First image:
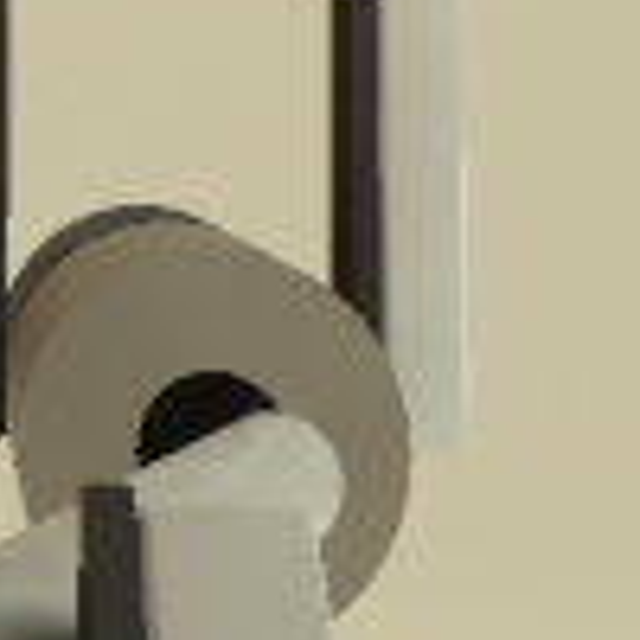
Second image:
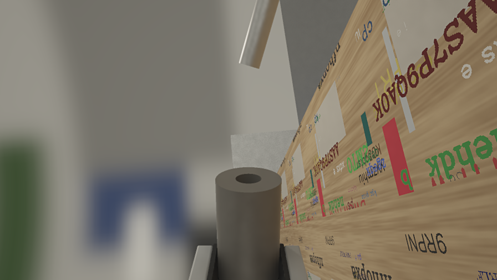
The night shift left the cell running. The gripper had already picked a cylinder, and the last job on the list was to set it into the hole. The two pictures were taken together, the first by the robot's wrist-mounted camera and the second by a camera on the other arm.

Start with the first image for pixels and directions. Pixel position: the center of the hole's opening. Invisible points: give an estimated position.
(213, 451)

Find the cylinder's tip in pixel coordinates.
(274, 482)

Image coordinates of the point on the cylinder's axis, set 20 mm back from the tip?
(152, 559)

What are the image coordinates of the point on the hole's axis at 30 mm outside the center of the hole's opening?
(281, 540)

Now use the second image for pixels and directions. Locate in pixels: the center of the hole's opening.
(248, 178)

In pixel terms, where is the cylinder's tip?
(249, 65)

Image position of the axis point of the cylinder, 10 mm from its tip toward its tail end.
(261, 22)

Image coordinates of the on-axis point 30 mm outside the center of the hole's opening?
(248, 61)

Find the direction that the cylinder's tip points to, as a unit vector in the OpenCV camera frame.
[-0.28, 0.93, 0.23]

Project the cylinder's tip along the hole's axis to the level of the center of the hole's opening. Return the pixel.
(248, 181)

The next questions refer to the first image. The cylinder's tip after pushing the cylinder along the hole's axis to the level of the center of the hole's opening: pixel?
(210, 407)

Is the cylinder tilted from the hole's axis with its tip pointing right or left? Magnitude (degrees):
16.4° right

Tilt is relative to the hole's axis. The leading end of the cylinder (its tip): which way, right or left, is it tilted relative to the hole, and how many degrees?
Right, 16.4°

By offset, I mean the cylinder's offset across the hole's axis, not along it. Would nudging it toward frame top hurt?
Yes

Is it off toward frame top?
Yes

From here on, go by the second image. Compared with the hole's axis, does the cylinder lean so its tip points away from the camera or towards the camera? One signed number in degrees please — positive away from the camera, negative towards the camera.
-0.8
